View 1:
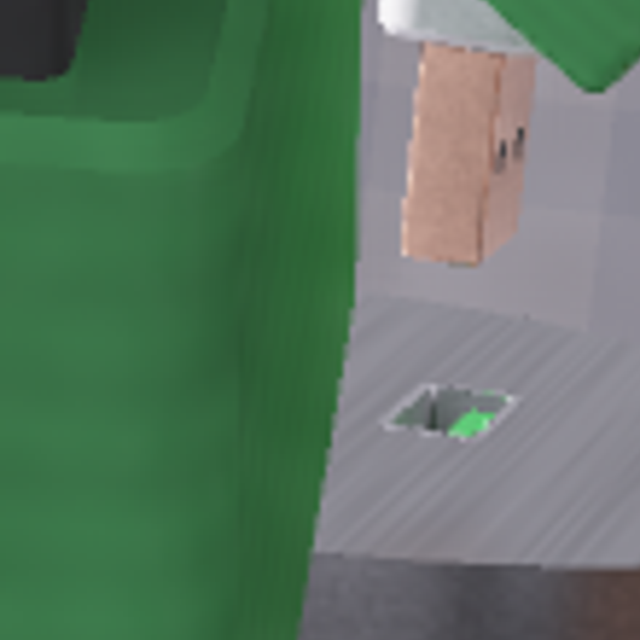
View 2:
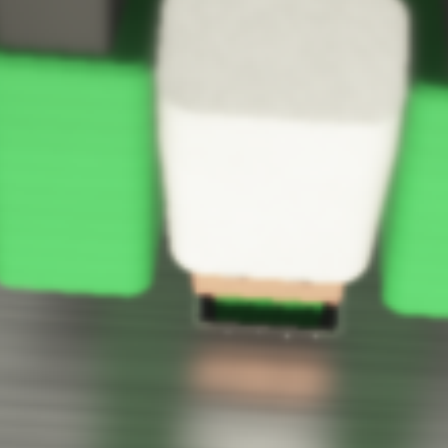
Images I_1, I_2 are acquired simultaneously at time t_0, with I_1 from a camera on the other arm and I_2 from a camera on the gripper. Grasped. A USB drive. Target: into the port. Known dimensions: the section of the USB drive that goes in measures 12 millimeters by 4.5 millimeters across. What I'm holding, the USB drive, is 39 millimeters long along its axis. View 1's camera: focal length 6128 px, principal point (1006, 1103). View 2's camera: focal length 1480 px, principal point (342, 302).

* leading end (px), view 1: (459, 245)
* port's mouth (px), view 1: (452, 411)
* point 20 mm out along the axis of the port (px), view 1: (492, 57)
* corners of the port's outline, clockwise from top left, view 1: (388, 424), (432, 385), (514, 398), (473, 437)
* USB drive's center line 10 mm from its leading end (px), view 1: (479, 67)
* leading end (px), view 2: (268, 273)
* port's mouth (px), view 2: (269, 301)
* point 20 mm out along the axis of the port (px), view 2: (275, 217)
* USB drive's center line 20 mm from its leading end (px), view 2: (275, 177)
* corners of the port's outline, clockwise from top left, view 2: (202, 271), (339, 280), (336, 331), (197, 322)
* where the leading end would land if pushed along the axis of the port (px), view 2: (266, 308)
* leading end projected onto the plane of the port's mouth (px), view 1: (440, 408)
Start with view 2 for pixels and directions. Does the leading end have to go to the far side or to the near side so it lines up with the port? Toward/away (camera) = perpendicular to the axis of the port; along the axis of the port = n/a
far side
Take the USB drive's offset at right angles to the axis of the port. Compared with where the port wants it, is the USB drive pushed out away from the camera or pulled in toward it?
Pulled in
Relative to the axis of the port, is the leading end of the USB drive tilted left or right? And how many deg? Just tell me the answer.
0°
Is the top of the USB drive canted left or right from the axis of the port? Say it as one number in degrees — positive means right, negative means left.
0
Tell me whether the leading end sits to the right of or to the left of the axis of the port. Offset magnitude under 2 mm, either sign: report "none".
none
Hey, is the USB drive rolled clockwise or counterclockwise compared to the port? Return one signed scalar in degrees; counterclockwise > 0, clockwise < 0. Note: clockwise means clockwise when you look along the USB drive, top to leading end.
0
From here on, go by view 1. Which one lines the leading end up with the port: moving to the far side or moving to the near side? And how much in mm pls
0.3 mm to the near side
